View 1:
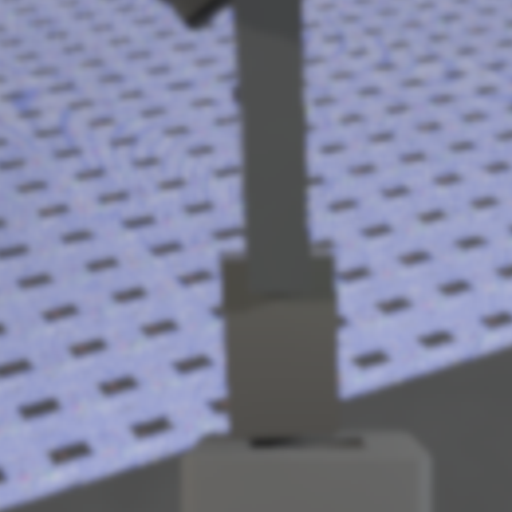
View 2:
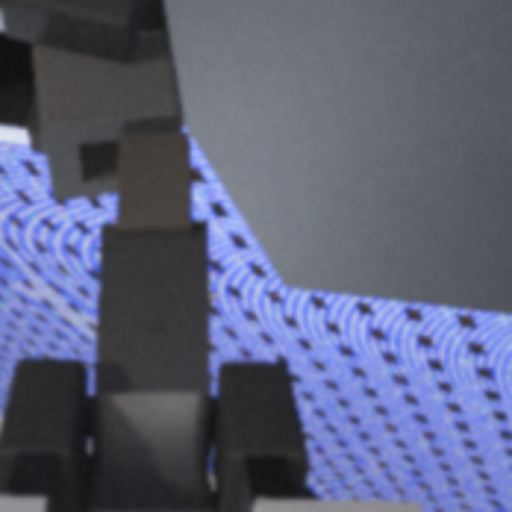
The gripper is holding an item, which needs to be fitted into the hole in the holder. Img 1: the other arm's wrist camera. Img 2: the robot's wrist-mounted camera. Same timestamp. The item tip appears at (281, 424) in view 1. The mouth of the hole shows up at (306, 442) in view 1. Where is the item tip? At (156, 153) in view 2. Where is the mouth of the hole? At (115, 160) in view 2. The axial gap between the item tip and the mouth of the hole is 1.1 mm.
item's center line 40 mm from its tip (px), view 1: (265, 7)
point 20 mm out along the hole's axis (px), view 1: (306, 232)
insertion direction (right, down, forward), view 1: [0.00, 0.99, 0.13]
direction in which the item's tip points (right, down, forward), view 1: [0.03, 0.96, 0.27]
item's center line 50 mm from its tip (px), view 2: (152, 450)
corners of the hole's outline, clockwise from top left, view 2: (78, 144), (149, 136), (149, 175), (83, 182)
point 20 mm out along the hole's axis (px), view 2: (129, 268)
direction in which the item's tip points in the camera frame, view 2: [0.01, -0.92, 0.39]
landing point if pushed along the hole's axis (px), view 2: (156, 147)
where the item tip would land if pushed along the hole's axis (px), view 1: (281, 435)
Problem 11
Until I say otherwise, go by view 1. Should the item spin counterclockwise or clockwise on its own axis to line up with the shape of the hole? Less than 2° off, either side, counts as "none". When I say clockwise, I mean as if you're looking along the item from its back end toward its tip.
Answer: clockwise
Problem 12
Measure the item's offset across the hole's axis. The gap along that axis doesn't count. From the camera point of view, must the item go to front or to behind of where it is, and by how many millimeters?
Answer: To front, 6.8 mm
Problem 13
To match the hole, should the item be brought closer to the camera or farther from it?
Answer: Closer
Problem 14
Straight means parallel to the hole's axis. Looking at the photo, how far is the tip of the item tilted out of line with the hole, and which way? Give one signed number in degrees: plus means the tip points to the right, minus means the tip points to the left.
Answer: 2°
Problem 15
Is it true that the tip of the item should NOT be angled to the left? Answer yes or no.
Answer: no
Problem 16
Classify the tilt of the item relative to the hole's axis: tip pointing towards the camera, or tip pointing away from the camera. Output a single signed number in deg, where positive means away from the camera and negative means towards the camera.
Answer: 8
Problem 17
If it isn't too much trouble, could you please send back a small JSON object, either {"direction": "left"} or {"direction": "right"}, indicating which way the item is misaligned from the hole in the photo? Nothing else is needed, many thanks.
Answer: {"direction": "left"}
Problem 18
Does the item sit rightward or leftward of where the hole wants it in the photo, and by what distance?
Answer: Leftward, 2.5 mm
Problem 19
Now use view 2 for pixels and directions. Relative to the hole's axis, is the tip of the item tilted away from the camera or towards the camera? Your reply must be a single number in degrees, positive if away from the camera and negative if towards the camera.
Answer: 2
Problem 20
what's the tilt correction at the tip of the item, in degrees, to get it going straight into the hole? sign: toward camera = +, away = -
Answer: +2°
